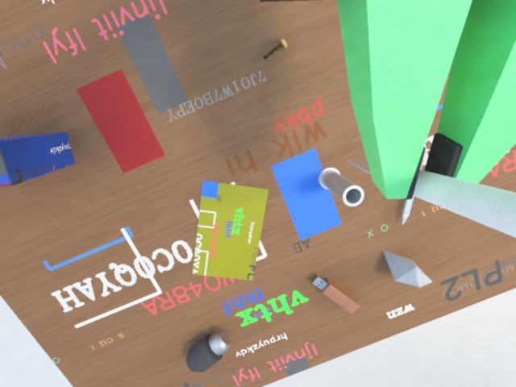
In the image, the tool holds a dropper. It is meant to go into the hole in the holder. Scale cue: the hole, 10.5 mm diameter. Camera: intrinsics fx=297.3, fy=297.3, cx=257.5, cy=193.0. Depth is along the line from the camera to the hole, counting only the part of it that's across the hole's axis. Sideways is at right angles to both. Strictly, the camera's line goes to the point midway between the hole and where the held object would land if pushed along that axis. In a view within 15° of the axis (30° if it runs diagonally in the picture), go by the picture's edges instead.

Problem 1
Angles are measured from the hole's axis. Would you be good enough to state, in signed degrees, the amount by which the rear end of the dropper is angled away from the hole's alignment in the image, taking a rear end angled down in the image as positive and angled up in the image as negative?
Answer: -2°
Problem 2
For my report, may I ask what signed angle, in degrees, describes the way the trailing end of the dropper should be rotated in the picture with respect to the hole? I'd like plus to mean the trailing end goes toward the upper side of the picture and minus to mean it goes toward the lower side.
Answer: -2°
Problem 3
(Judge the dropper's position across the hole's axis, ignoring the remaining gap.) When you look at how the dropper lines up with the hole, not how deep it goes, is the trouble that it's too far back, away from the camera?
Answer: No
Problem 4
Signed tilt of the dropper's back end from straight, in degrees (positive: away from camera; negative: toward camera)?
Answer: -4°
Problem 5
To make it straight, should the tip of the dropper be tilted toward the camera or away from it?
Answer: The tip should be tilted 4° toward the camera.
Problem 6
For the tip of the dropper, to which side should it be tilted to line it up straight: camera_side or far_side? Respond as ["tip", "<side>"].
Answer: ["tip", "camera_side"]
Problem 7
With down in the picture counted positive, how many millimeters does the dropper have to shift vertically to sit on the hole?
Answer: 16.8 mm
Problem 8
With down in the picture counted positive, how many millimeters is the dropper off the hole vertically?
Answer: -16.8 mm
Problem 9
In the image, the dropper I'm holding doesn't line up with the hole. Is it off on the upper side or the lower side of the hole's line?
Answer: upper
